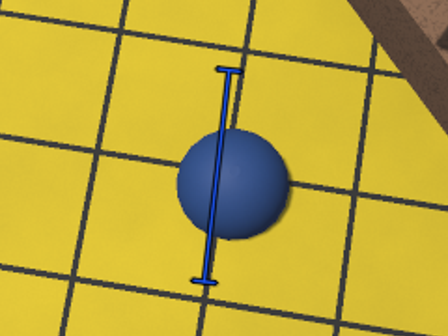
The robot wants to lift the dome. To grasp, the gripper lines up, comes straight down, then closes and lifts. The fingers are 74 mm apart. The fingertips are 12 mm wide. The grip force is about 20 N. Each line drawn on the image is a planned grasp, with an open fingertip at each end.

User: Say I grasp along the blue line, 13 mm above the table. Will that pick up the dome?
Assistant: No.
